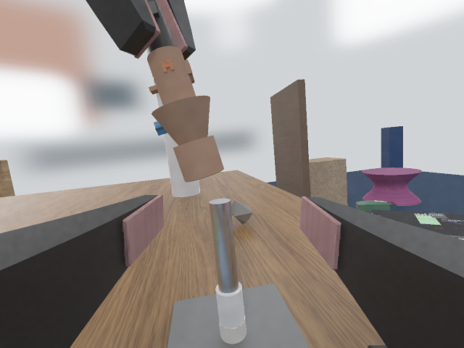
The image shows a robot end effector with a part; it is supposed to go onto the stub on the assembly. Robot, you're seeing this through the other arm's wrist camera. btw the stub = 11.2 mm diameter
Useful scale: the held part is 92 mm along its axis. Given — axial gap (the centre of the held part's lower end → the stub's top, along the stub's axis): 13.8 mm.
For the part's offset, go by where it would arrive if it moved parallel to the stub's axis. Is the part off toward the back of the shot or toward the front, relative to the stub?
Toward the back
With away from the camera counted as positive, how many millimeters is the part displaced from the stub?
4.9 mm
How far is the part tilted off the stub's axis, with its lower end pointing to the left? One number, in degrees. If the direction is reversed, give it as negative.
-12
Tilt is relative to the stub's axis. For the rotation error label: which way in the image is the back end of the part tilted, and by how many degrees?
Left, 12°
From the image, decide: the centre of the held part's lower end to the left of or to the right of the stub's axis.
Left
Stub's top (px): (219,201)
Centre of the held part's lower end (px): (204,175)
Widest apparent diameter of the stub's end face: 21 px
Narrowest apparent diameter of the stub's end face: 5 px
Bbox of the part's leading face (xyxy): [184, 168, 224, 182]
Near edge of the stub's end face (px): (220,203)
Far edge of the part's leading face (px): (204,172)
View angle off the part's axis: 83°
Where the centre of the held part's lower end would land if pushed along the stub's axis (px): (207,200)
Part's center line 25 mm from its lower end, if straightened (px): (199,127)
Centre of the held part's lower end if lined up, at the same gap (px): (217,175)
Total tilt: 12°
